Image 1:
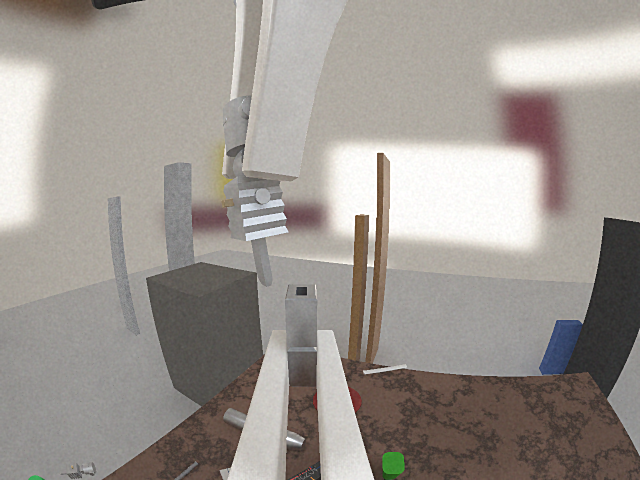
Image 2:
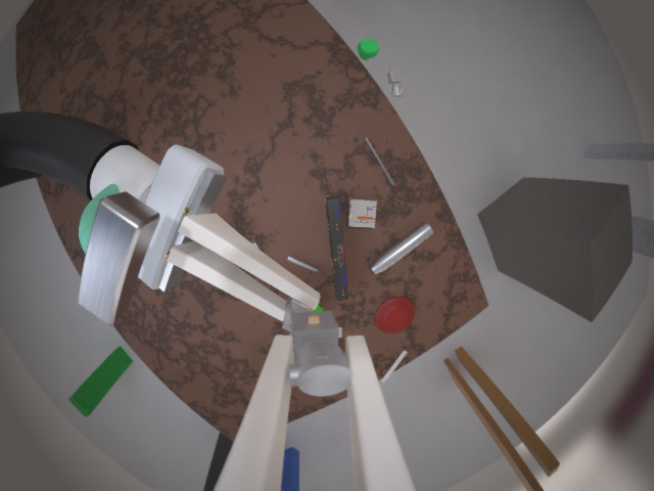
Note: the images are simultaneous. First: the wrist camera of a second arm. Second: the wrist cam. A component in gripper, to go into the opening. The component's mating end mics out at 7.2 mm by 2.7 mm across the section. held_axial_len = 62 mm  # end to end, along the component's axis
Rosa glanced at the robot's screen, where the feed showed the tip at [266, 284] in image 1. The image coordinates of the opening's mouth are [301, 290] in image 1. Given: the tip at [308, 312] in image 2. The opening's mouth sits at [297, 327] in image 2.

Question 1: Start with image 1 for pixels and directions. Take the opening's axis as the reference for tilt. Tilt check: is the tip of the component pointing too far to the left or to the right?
right

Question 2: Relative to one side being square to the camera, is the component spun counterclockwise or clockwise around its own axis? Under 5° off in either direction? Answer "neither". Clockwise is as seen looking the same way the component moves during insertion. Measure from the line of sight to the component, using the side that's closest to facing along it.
Counterclockwise

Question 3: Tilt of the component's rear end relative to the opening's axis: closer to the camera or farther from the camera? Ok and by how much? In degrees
2° farther

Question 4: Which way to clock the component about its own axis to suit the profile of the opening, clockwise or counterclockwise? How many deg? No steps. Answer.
31° clockwise

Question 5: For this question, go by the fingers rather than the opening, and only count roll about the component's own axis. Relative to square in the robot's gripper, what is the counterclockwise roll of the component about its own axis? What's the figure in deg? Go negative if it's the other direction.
1
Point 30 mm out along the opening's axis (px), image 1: [301, 202]
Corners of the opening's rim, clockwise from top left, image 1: [296, 286], [307, 286], [307, 295], [295, 295]
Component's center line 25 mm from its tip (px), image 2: [313, 332]
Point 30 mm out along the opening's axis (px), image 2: [296, 360]
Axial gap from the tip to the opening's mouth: 2.2 mm
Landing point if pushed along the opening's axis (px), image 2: [308, 311]
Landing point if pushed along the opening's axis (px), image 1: [266, 290]

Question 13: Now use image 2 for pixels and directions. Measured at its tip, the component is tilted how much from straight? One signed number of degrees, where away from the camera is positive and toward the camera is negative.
+7°

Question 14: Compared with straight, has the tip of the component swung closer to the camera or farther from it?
farther

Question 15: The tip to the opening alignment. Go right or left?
Left

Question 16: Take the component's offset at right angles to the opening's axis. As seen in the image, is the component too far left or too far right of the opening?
Too far right
